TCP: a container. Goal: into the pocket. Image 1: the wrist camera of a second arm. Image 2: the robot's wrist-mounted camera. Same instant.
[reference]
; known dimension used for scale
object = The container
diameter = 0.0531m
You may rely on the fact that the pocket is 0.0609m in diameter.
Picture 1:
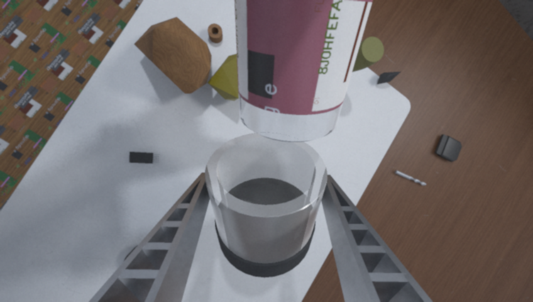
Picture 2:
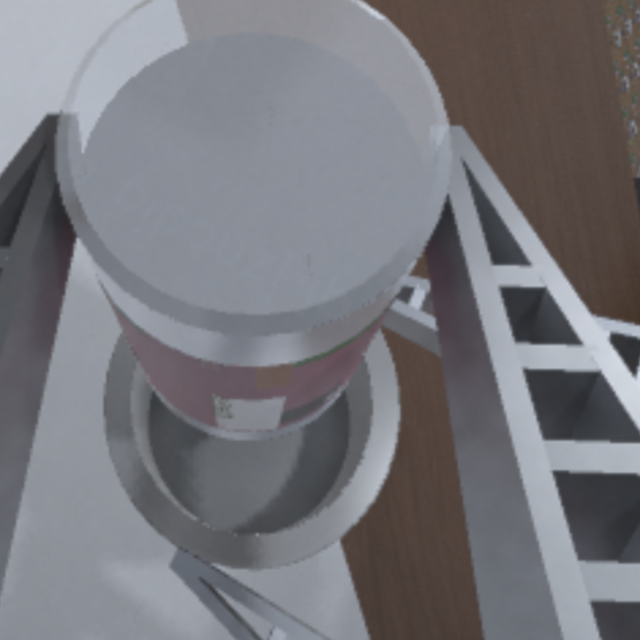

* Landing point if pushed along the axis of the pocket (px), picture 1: (283, 157)
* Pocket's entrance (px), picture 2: (251, 394)
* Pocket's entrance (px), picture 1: (266, 164)
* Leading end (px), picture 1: (287, 117)
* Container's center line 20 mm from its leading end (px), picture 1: (291, 81)
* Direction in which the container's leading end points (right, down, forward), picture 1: [-0.05, 0.79, 0.61]
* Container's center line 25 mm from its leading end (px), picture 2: (248, 283)
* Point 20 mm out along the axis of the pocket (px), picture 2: (253, 382)
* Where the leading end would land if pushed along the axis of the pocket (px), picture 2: (246, 338)
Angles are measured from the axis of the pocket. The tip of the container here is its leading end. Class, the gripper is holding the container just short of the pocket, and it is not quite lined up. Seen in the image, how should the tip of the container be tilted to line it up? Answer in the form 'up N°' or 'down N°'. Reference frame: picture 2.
up 2°
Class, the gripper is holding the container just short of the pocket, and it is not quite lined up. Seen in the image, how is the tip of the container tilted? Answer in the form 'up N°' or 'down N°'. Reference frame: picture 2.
down 2°
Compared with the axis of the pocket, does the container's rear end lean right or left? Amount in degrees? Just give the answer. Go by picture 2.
0°
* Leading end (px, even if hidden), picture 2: (247, 314)
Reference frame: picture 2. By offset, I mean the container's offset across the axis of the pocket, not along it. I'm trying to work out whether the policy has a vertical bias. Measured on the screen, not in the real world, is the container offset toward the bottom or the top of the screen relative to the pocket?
Top
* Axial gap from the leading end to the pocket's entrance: 29.1 mm
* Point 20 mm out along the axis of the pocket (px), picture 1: (266, 137)
